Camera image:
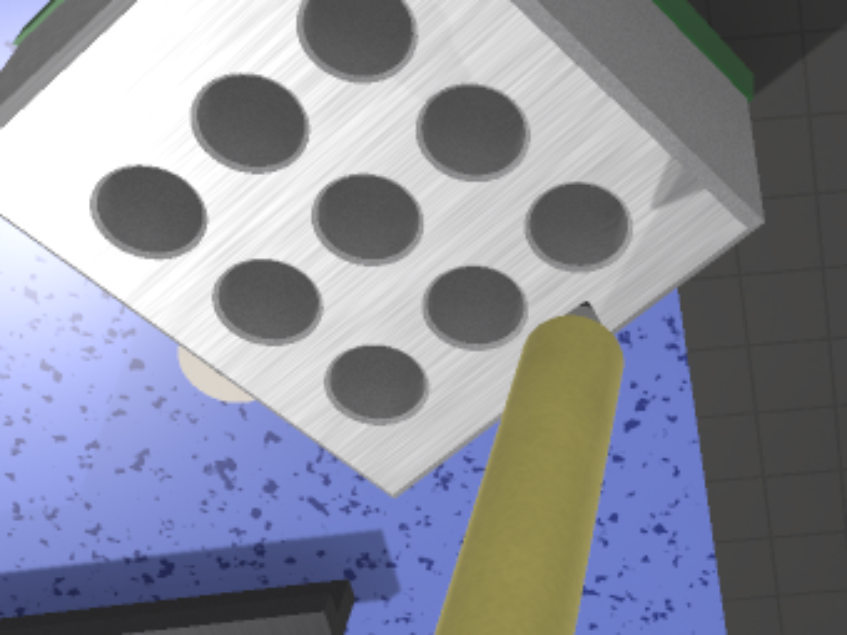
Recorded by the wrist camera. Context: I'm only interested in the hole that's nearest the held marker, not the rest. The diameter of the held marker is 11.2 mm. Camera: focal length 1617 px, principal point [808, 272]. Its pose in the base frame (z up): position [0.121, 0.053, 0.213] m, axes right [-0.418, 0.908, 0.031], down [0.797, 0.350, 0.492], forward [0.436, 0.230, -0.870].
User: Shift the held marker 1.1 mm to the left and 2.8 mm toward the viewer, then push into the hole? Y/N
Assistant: No. Swing the held marker's tail end 6° to the right and 9° away from the viewer, pivoting on its leading end. Then make that move, and guide it straight in.
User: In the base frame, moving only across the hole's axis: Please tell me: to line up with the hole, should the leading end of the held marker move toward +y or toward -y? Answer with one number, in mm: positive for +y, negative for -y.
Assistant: -2.0
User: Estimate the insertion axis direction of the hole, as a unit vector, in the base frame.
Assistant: [-0.05, -0.10, -0.99]
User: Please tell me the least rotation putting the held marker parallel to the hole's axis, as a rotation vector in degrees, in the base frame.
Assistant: [-8, 6, 0]
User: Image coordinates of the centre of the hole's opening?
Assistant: [578, 228]
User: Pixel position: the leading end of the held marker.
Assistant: [586, 305]
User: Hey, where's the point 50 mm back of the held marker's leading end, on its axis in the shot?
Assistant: [525, 553]
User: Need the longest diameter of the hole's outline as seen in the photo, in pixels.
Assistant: 99 px
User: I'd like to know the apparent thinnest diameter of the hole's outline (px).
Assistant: 82 px
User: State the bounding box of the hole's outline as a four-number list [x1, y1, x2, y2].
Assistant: [529, 186, 627, 268]
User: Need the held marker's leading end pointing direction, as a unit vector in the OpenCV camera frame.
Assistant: [-0.02, -0.42, 0.91]
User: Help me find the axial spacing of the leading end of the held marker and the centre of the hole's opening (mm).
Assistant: 12.5 mm
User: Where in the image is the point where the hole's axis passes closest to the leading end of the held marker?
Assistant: [576, 285]
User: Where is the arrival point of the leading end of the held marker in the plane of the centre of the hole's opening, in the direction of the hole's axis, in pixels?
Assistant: [587, 247]
